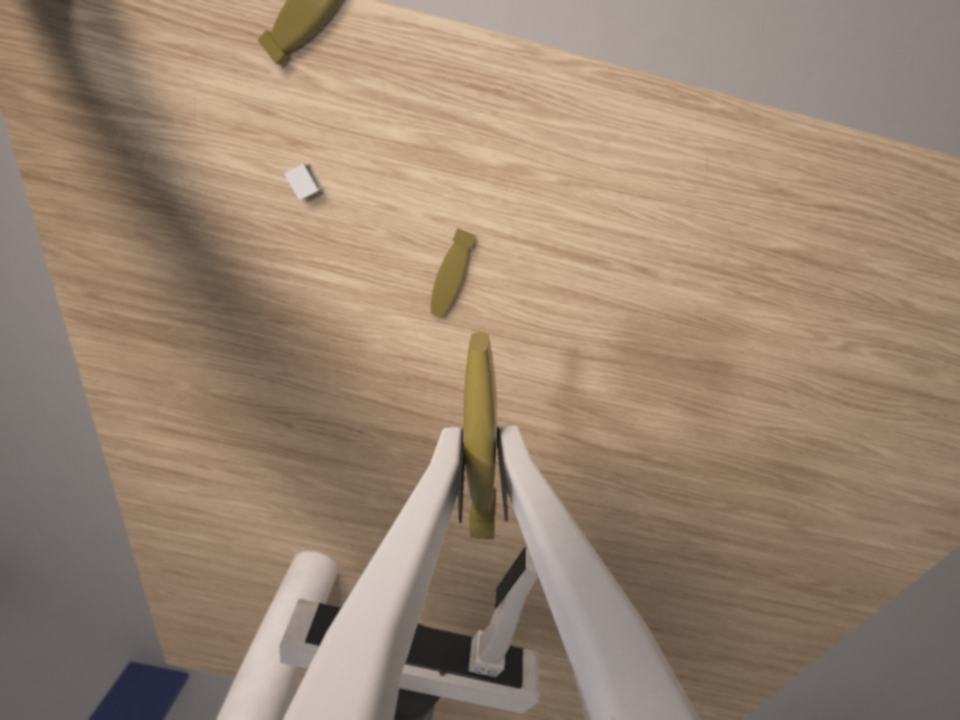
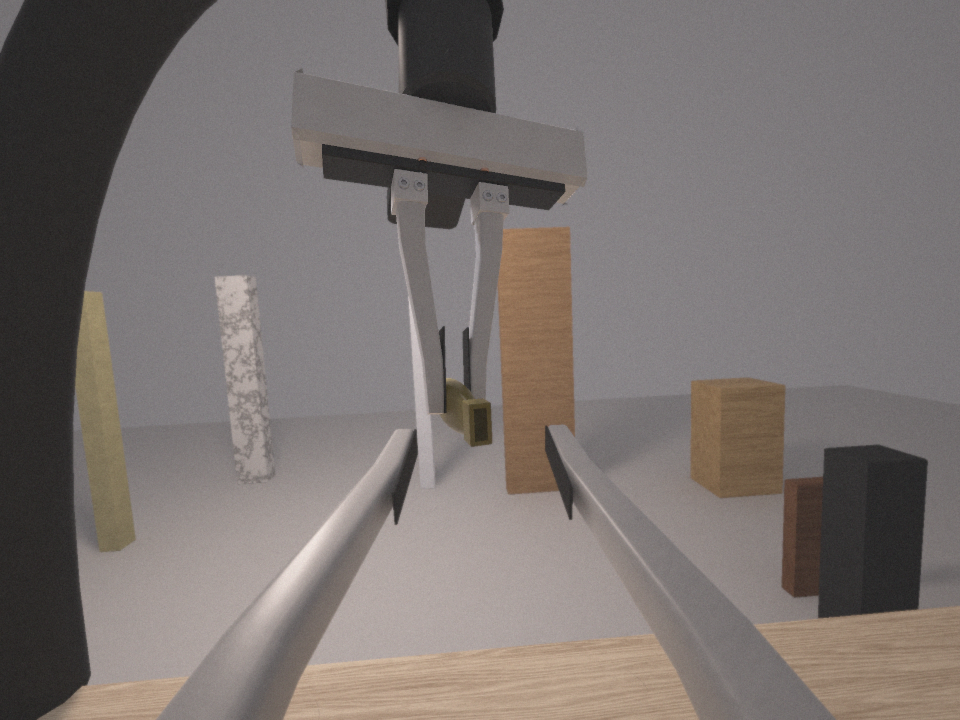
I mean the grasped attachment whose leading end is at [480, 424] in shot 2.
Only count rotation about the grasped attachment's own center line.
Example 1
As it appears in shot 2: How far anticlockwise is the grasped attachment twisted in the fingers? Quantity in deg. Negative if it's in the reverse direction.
6
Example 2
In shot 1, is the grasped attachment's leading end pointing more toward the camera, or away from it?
away
